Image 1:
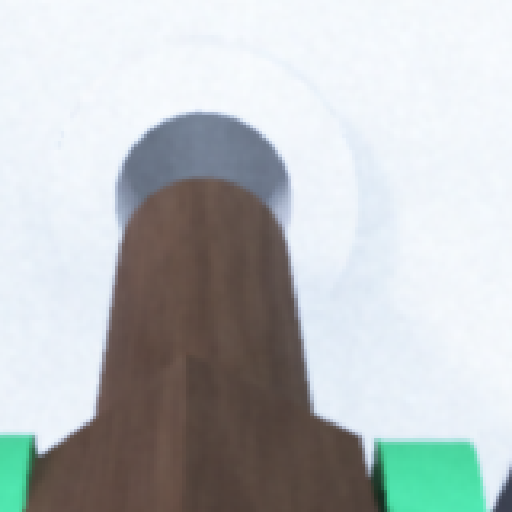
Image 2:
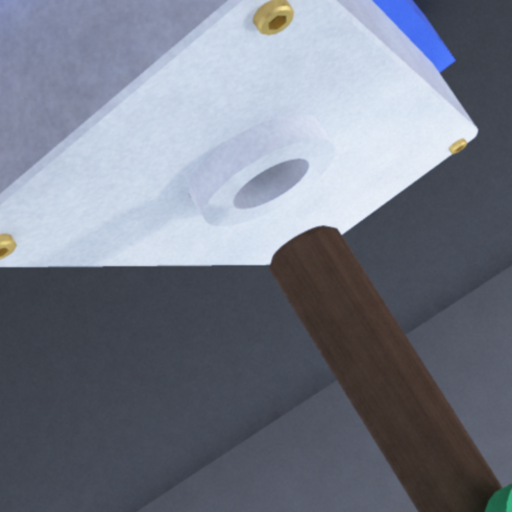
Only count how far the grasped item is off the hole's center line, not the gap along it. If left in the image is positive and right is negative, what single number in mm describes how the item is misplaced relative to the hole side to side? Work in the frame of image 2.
+1 mm
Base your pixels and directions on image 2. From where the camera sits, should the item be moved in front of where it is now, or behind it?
behind
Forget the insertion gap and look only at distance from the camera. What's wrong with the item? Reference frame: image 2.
Too close to the camera.
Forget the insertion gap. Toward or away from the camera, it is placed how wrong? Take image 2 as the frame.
Too much toward the camera
